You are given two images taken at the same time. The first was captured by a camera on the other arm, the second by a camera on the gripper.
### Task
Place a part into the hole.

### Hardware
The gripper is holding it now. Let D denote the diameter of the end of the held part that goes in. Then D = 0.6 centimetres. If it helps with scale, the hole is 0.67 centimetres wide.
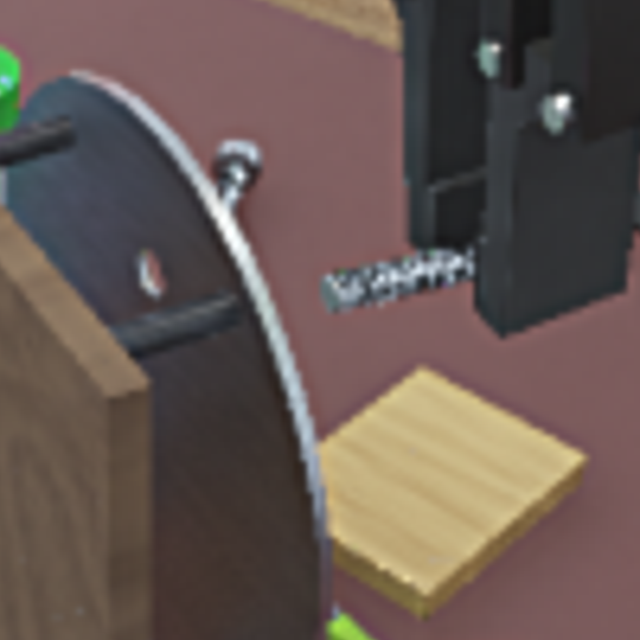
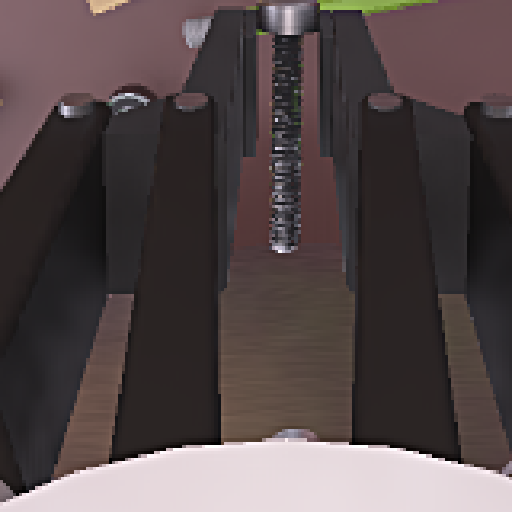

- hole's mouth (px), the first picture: [162, 268]
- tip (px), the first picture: [329, 294]
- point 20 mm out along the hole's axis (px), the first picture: [289, 229]
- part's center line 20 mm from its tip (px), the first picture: [446, 267]
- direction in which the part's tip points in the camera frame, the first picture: [-0.90, 0.19, -0.40]
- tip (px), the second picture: [284, 245]
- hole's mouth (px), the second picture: [294, 447]
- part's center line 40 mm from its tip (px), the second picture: [288, 28]
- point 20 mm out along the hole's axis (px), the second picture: [289, 333]
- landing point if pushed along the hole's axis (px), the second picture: [290, 392]
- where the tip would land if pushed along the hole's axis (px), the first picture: [159, 350]
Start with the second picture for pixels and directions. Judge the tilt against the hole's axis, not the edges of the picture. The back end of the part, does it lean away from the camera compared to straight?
Yes
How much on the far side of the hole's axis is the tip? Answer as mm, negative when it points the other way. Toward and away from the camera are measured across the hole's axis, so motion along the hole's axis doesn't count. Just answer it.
+15
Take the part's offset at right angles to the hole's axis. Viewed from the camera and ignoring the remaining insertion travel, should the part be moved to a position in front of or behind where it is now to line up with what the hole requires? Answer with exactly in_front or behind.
in_front
